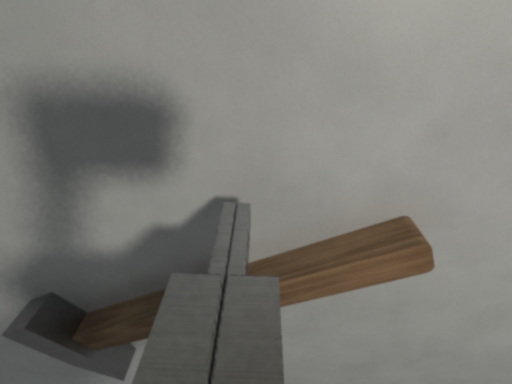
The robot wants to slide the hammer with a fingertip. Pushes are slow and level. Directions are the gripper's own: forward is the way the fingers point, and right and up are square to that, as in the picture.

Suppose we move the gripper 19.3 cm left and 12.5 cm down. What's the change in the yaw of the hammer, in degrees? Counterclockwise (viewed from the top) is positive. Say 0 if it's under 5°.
49
